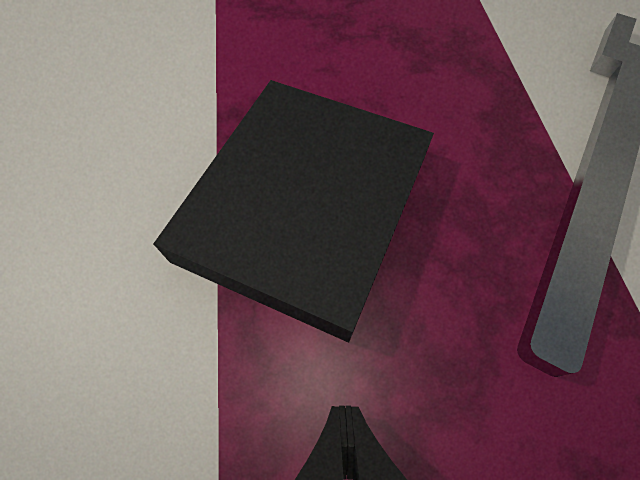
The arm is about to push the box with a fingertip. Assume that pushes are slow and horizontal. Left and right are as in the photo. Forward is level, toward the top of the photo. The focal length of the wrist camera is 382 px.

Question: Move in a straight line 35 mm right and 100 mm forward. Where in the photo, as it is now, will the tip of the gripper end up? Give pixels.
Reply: (403, 215)

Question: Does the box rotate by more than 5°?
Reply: No.
